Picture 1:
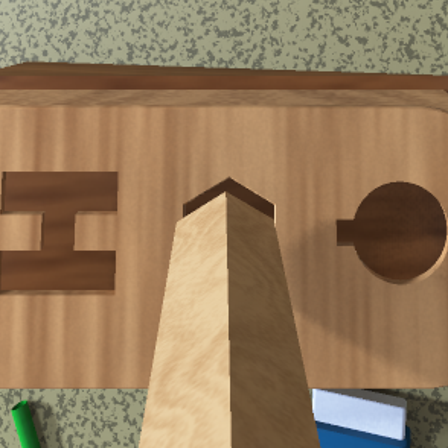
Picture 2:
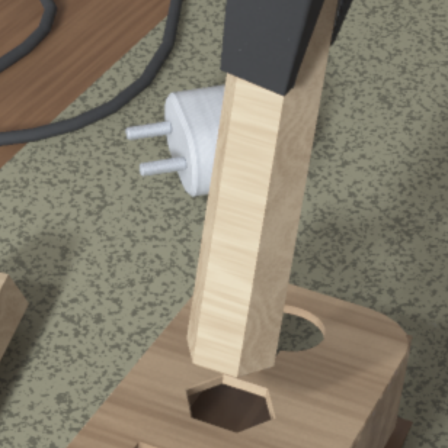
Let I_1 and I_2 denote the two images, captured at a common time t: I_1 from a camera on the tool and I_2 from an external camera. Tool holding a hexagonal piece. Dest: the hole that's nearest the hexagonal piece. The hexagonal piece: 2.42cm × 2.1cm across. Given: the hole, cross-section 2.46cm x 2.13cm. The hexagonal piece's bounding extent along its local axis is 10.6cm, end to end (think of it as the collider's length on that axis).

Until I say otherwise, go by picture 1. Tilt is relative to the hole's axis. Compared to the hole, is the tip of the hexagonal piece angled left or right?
Left.

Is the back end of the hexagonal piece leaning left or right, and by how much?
Right, 4.2°

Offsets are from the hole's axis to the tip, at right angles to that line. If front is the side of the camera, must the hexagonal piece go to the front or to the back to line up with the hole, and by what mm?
To the back, 1.9 mm.

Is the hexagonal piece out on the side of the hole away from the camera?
No
